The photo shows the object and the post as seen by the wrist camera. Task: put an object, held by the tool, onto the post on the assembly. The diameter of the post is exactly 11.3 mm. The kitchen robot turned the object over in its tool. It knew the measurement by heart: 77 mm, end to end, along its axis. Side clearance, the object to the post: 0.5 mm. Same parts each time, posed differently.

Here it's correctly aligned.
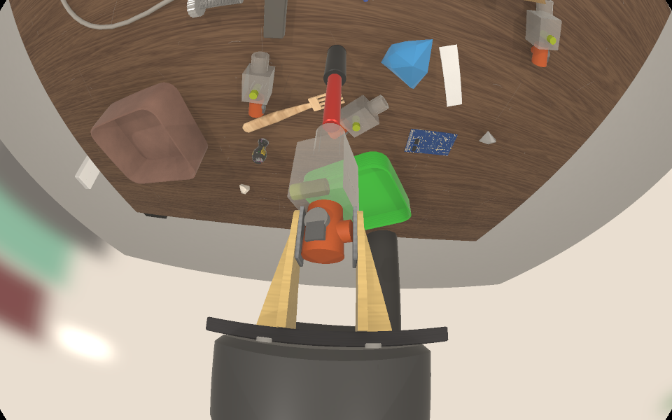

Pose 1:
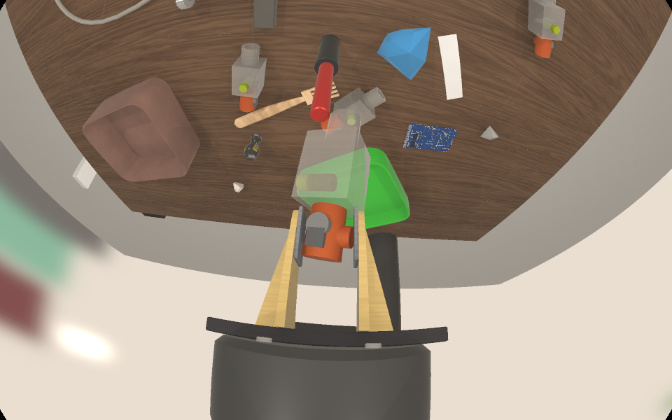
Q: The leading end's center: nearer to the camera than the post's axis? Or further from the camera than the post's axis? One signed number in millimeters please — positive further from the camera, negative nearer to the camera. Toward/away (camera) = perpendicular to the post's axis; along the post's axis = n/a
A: -1.6
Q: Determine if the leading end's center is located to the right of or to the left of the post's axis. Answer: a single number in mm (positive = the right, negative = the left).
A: +14.7
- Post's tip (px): (319, 115)

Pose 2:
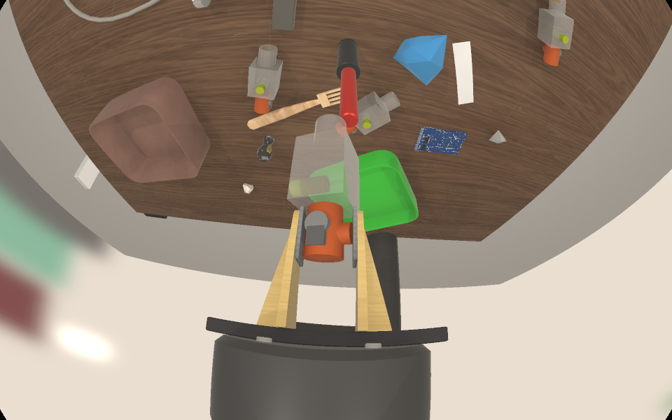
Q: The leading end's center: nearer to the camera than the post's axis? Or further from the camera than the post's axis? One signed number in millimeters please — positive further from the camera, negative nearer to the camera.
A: +1.0
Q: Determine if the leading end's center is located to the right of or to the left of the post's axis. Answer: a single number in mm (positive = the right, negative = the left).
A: -10.5
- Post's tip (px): (348, 121)

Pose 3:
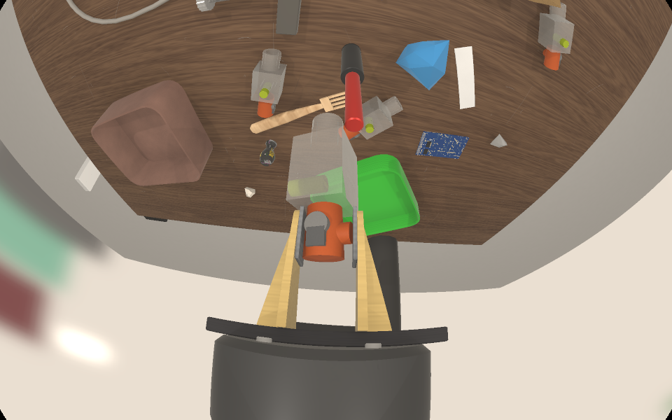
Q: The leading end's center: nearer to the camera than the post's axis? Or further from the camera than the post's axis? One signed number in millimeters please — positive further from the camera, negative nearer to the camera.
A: -2.9
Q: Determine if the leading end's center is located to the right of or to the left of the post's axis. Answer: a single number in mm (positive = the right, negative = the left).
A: -15.4
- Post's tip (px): (354, 125)

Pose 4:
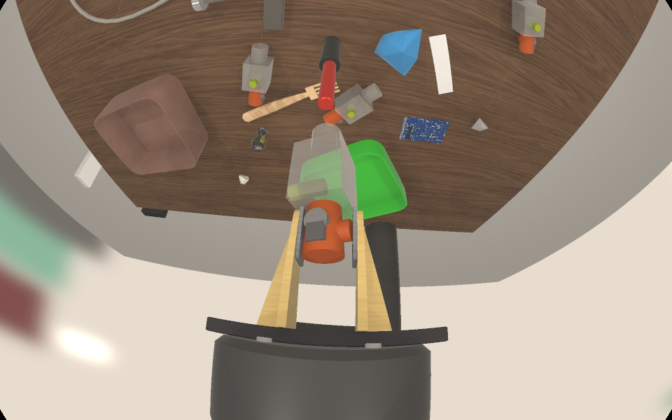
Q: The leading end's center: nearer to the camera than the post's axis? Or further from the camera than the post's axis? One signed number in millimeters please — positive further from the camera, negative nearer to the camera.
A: +2.7
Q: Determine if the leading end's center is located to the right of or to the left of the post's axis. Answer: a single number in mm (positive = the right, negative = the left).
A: +2.1
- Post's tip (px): (325, 104)

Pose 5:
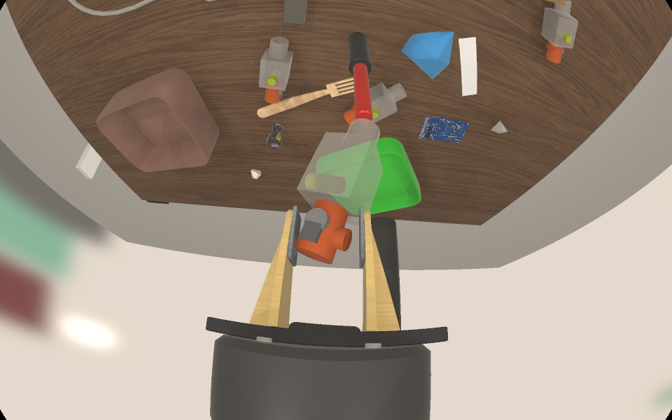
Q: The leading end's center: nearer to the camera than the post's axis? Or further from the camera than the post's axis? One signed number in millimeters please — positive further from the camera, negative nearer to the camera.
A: -5.2
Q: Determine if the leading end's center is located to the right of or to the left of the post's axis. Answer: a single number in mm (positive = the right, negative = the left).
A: +0.4
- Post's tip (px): (364, 117)

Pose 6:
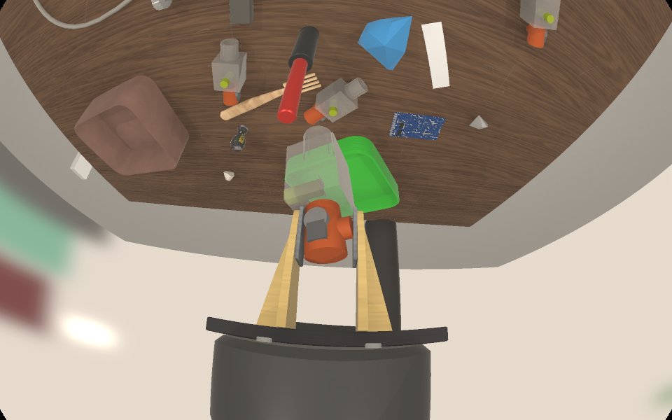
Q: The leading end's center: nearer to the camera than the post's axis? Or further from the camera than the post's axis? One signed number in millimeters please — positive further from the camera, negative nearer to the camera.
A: +10.7
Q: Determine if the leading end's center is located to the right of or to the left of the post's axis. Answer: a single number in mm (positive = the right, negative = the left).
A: +20.5
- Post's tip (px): (286, 117)

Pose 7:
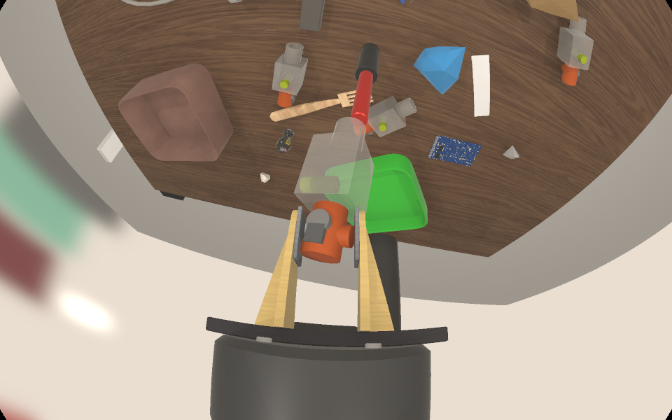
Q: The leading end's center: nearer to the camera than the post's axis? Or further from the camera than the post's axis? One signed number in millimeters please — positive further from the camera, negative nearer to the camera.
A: -3.6
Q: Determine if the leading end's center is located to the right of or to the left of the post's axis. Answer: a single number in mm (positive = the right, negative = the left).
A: -4.0
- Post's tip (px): (359, 120)
